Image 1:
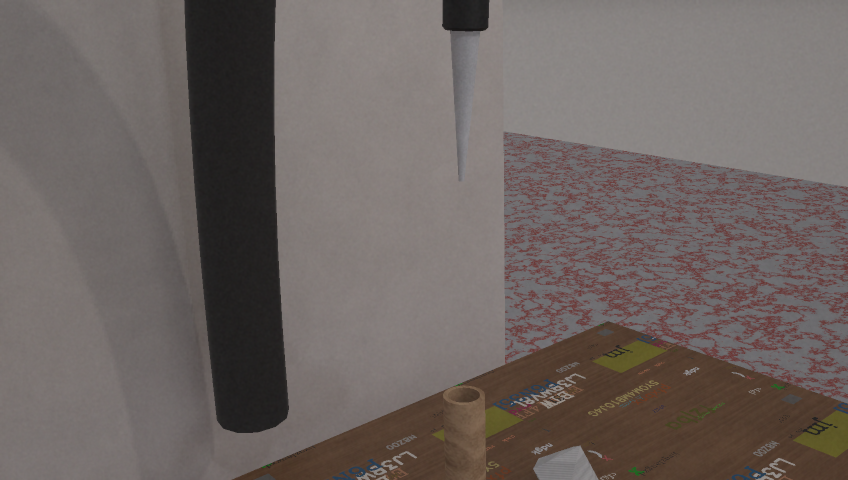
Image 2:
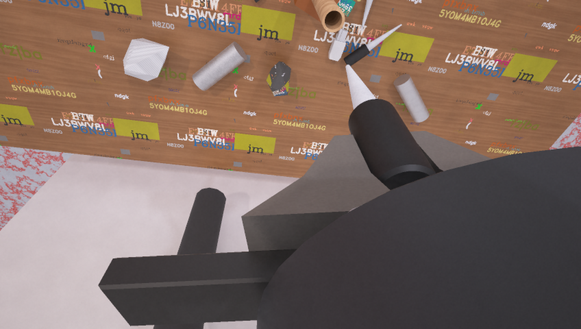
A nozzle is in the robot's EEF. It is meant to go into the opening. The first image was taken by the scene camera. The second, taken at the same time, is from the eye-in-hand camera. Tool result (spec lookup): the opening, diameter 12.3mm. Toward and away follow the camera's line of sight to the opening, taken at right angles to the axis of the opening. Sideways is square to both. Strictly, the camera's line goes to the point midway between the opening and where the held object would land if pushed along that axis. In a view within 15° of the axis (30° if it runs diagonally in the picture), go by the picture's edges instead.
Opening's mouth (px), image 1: (463, 395)
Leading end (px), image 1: (461, 180)
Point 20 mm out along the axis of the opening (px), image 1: (462, 346)
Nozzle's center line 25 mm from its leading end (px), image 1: (463, 111)
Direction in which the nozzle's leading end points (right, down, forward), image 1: [-0.01, 0.96, 0.29]
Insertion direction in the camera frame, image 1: [0.04, 0.96, 0.29]
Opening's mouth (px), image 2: (333, 20)
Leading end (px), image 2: (347, 66)
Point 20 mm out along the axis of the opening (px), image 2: (337, 27)
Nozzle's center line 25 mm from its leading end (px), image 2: (357, 87)
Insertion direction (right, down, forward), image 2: [-0.02, -0.62, 0.78]
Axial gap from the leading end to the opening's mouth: 82.8 mm
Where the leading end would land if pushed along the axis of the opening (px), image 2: (326, 24)
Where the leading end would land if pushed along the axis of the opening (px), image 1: (465, 388)
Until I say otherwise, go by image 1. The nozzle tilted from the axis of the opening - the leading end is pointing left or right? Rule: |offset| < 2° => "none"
Left
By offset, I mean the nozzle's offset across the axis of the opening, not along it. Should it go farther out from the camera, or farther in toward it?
Farther in toward the camera, 5.1 mm.
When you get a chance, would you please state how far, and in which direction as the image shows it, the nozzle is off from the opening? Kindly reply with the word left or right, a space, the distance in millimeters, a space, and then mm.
right 0.8 mm
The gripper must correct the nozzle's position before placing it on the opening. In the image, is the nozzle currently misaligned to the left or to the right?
To the right
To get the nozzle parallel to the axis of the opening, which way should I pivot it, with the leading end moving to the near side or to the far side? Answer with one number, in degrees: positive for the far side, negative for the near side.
0
